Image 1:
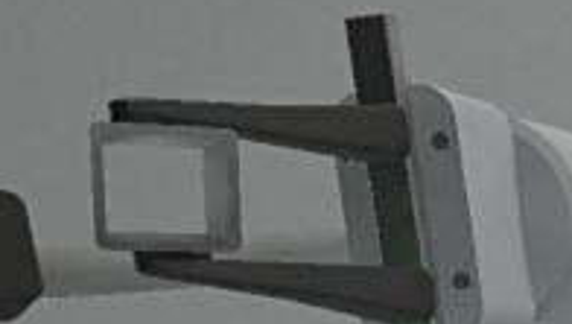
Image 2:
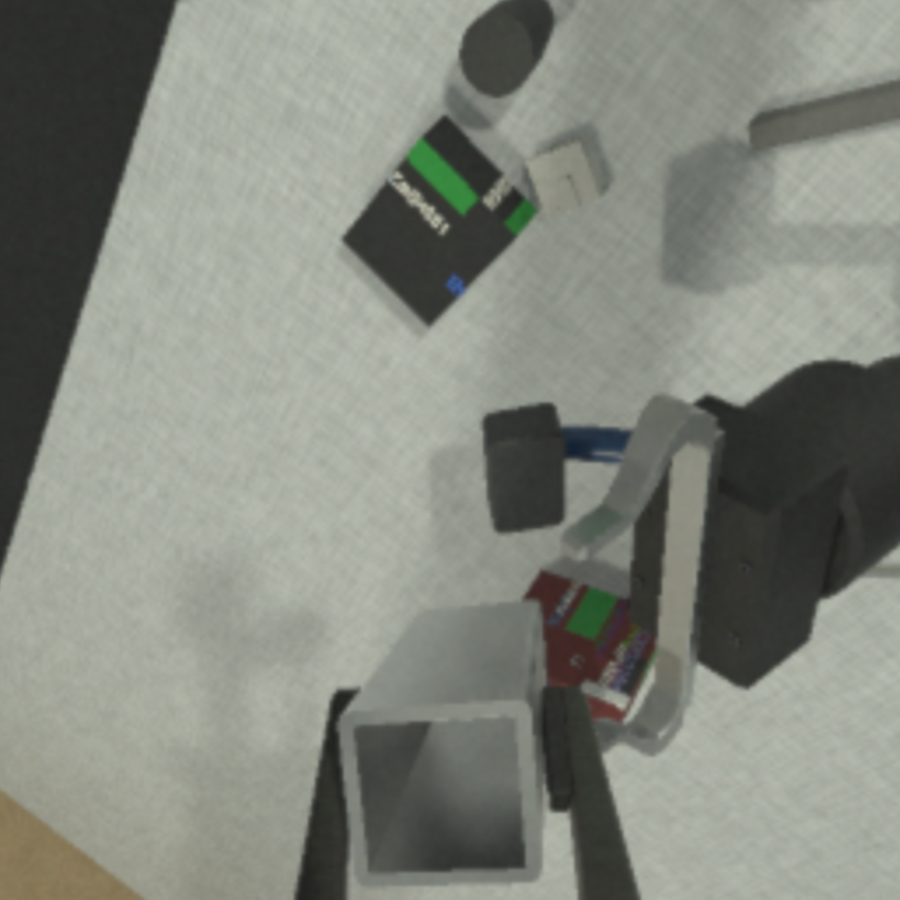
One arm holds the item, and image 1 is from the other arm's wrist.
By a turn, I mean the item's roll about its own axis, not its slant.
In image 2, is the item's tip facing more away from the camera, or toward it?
Away
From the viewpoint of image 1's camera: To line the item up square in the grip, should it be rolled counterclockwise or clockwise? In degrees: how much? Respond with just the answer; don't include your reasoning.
6 deg counterclockwise
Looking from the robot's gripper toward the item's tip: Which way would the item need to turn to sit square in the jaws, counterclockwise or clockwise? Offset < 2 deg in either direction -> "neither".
Clockwise
